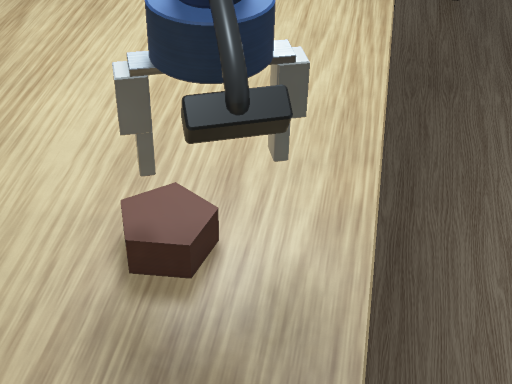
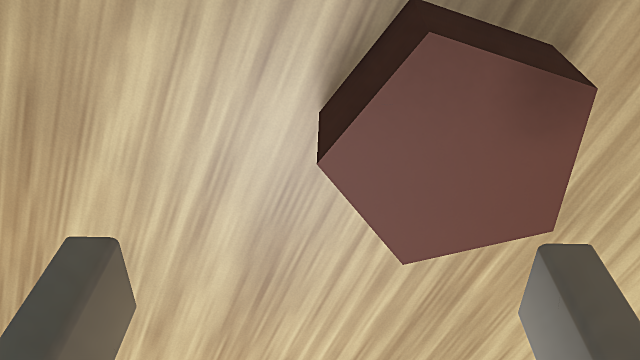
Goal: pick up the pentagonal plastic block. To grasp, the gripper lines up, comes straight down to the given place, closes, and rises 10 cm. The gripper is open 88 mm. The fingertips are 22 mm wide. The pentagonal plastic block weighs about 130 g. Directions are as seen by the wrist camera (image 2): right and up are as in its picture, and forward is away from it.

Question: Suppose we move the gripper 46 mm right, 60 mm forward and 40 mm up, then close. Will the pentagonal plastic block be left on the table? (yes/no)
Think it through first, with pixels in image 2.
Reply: Open fingertips: [331, 122] and [592, 124]
Their height above the table: 6 mm
Way in: a finger hits the pentagonal plastic block at [328, 177].
Answer: yes
